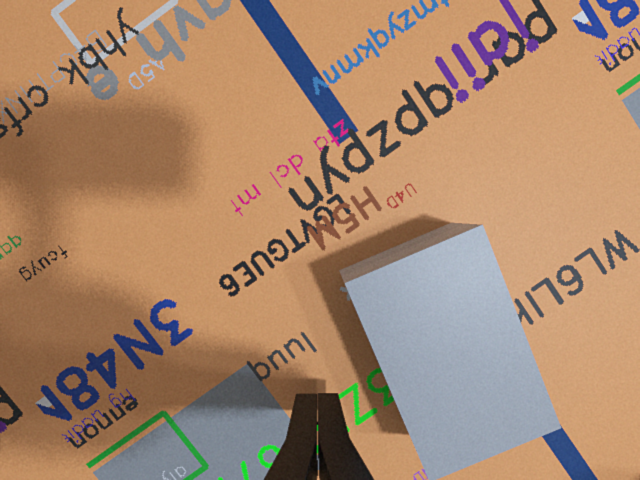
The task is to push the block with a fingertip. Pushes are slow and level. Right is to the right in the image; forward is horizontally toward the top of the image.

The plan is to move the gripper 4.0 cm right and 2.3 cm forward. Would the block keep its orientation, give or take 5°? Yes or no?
Yes

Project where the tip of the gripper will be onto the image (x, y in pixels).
(408, 357)

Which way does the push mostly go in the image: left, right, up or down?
right

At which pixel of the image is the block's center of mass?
(441, 342)

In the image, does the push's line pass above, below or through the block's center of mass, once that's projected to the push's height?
Through it

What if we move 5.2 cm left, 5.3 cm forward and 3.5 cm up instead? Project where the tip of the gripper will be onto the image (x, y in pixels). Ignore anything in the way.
(156, 317)

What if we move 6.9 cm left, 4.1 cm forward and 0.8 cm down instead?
(165, 314)
